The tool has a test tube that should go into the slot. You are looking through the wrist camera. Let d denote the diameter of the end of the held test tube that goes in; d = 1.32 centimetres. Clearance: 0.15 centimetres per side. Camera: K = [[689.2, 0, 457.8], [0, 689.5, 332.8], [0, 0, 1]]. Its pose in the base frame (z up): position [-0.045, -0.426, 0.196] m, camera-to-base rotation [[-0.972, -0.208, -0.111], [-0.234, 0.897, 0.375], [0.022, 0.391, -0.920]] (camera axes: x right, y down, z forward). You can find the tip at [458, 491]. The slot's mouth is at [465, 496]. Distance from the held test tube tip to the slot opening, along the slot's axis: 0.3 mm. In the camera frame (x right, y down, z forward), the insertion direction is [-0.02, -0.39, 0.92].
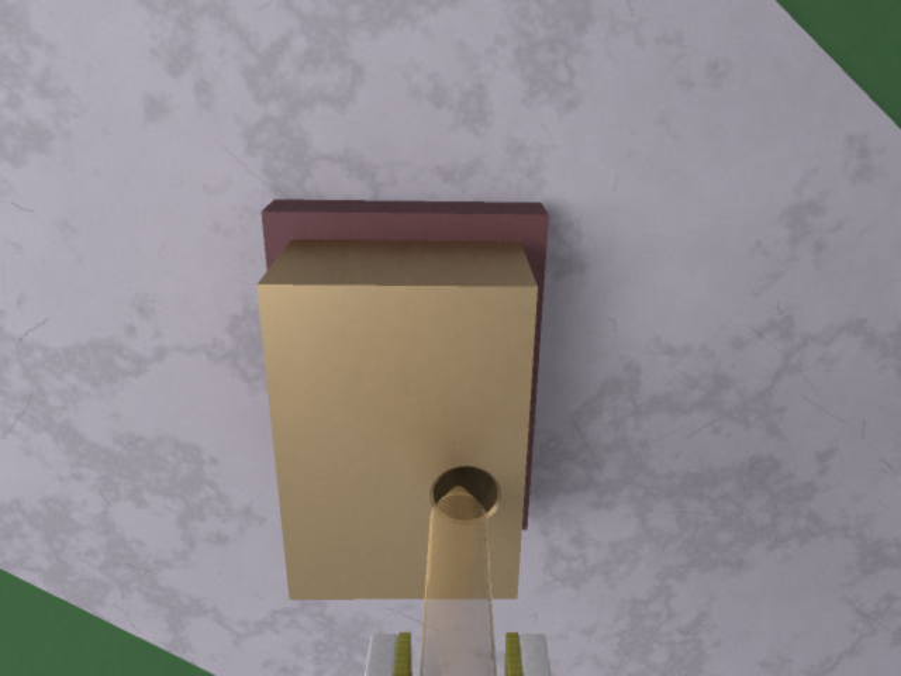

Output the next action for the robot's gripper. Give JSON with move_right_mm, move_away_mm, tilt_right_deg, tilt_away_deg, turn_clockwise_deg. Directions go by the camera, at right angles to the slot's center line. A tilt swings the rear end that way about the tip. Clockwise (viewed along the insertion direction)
{"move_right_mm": 1.8, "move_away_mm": 1.6, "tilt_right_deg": 1, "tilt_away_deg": 4, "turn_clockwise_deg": 0}
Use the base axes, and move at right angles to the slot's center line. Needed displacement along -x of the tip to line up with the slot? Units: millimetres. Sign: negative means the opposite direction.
2.1
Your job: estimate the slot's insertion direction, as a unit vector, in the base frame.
[0.00, 0.00, -1.00]
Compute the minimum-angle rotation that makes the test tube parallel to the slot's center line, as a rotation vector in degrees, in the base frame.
[-4, -2, 0]
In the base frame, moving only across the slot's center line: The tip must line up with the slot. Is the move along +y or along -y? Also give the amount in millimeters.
1.0 mm +y
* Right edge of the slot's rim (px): [498, 494]
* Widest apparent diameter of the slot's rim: 65 px
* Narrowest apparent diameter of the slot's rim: 53 px
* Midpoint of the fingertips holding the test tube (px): [458, 670]
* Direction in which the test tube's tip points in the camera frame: [0.00, -0.32, 0.95]
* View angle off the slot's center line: 36°
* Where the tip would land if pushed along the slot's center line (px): [458, 491]
